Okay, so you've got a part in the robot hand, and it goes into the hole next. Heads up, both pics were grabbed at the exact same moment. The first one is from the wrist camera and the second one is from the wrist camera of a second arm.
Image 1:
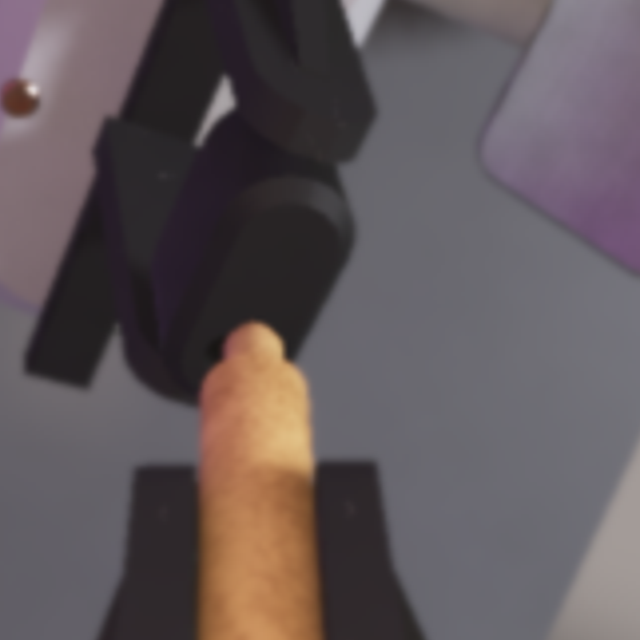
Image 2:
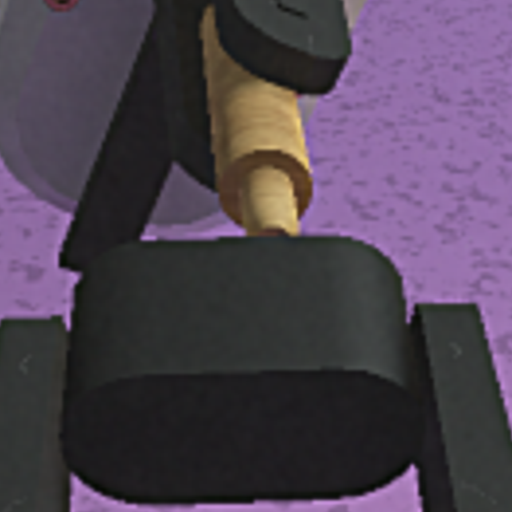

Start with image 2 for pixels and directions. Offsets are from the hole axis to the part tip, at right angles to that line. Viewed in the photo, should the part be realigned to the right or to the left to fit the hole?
Left

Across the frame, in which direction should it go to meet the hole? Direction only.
left

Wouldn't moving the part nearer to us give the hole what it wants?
Yes

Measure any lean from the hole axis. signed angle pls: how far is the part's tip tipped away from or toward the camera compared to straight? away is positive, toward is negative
-6°

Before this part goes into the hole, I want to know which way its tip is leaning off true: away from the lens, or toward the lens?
Toward the lens

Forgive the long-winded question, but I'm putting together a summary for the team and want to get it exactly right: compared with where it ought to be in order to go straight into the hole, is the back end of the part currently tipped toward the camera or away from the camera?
Away

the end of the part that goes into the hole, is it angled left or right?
right

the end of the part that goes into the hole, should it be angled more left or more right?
left
